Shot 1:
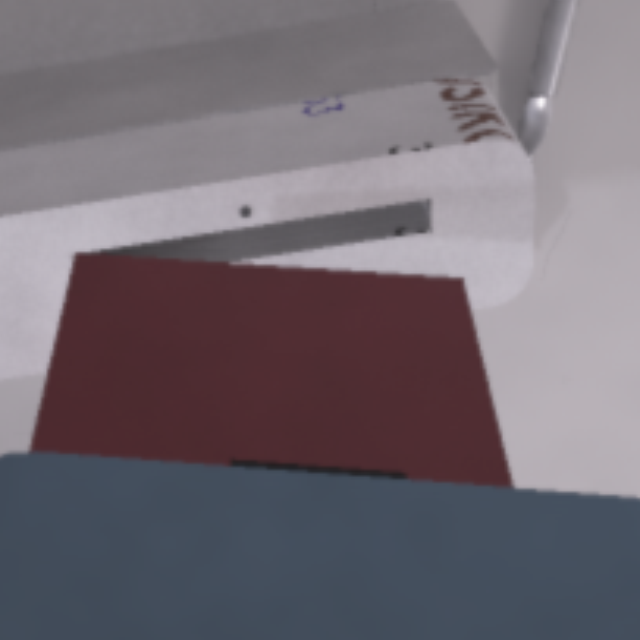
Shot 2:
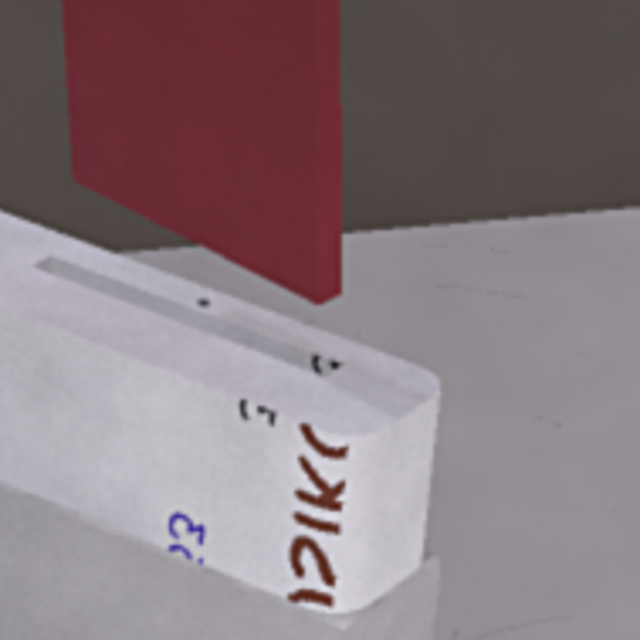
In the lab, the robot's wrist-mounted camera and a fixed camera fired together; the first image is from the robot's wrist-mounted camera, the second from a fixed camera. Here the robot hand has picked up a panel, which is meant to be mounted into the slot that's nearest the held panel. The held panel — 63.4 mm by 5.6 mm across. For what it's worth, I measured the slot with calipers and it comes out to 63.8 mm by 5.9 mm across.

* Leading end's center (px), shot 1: x=269, y=279
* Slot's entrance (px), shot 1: x=250, y=243
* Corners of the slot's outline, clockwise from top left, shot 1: x=69, y=254, x=430, y=198, x=432, y=231, x=78, y=285
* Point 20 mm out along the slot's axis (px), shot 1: x=252, y=294
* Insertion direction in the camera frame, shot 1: [-0.03, -0.65, 0.76]
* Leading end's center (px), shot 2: x=203, y=236
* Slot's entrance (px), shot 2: x=184, y=314
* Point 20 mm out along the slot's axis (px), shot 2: x=190, y=209
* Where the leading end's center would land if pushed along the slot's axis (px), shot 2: x=198, y=319
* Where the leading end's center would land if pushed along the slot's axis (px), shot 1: x=267, y=240
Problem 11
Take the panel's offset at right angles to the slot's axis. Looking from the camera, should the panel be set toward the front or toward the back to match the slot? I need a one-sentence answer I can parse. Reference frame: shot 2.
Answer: It should be set toward the back.
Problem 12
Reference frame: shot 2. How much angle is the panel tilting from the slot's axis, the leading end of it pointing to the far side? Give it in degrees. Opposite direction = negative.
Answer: 3
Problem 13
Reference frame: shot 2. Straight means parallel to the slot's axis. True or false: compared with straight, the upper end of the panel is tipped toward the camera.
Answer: True
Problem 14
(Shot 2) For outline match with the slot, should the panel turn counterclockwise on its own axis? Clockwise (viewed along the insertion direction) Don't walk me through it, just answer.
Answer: Yes
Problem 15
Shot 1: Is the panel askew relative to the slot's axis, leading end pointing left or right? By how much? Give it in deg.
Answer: 2° right
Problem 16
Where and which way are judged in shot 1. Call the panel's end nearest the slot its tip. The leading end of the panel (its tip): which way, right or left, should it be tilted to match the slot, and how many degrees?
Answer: Left, 2°
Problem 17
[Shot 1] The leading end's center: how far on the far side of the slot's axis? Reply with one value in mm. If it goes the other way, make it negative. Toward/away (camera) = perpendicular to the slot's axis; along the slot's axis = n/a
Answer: -0.4
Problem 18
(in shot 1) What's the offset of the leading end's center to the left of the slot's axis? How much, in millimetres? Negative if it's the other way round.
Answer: -2.9
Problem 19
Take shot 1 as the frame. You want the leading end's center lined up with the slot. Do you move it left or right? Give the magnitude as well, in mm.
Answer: 2.9 mm left
